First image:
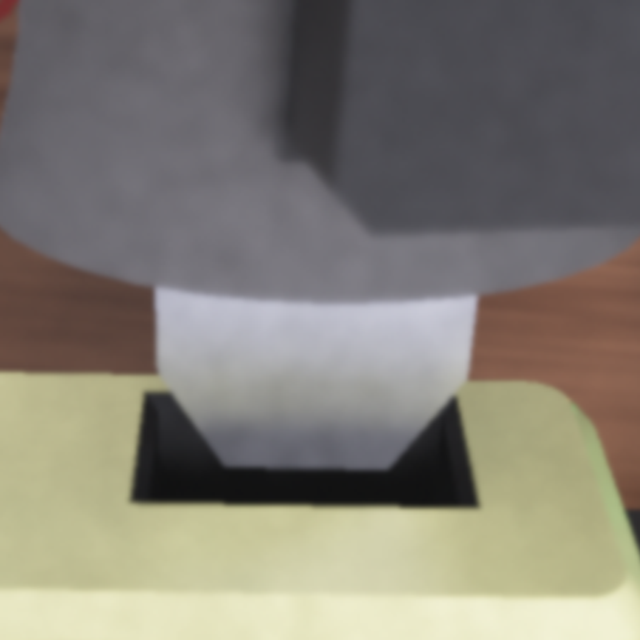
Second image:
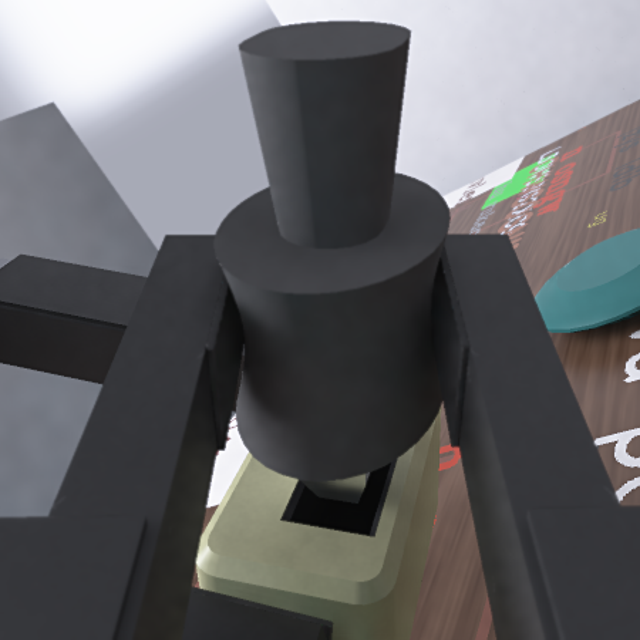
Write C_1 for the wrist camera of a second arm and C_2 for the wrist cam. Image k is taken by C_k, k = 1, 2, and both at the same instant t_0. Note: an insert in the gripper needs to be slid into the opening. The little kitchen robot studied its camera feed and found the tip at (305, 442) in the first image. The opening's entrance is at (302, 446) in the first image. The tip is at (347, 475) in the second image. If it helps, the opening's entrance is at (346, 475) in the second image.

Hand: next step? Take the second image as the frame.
It's lined up and straight, so slide it straight in.
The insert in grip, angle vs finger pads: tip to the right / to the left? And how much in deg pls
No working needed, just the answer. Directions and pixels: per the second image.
2° right
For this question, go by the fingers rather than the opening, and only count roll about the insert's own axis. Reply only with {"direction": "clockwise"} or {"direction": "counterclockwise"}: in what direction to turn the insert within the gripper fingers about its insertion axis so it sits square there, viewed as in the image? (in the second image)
{"direction": "counterclockwise"}
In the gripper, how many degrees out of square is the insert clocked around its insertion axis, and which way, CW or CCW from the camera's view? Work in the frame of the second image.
16° CW
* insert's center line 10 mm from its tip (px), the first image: (311, 296)
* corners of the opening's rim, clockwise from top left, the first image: (157, 398), (443, 402), (462, 500), (146, 495)
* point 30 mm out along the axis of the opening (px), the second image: (340, 301)
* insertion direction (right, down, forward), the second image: [0.01, 0.89, 0.45]
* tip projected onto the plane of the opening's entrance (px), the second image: (347, 476)
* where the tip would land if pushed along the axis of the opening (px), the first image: (305, 445)
